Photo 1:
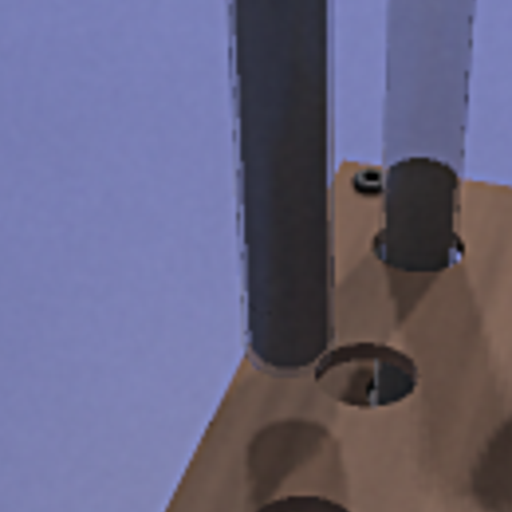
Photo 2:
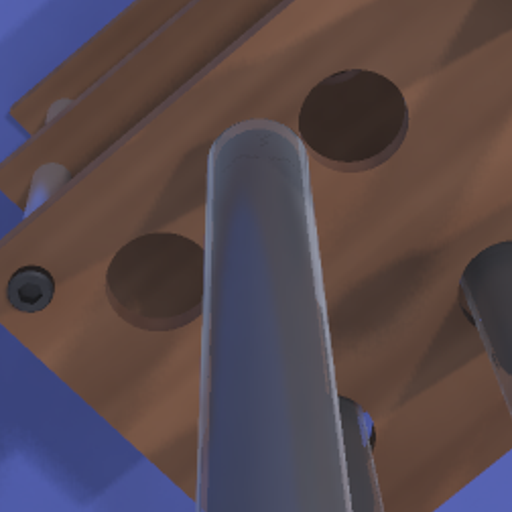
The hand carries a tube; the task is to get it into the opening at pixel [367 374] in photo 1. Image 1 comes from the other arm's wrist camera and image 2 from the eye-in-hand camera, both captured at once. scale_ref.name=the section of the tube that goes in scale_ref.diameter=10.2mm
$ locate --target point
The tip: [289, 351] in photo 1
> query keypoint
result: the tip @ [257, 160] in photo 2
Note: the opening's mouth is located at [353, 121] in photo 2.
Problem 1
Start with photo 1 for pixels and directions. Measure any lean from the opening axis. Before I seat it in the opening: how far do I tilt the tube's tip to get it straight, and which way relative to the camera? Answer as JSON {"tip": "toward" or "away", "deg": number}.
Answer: {"tip": "toward", "deg": 2}
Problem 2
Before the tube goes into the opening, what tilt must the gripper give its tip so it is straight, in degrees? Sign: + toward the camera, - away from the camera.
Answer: +2°
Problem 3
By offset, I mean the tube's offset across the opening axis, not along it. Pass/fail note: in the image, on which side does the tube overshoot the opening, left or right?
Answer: Left
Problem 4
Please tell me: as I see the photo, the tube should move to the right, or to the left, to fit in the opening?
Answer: To the right
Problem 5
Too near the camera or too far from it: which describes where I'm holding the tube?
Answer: Too near the camera.
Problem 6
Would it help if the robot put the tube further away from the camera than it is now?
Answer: Yes
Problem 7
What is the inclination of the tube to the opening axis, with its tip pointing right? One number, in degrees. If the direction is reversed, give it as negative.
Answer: +1
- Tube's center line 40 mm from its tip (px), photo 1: [280, 27]
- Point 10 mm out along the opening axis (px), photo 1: [369, 304]
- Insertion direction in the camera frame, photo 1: [-0.05, 0.80, 0.59]
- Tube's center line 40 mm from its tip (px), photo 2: [269, 418]
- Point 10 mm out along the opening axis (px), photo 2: [366, 163]
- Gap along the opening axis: 8.1 mm
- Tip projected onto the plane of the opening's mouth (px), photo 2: [253, 126]
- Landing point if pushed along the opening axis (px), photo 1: [289, 408]
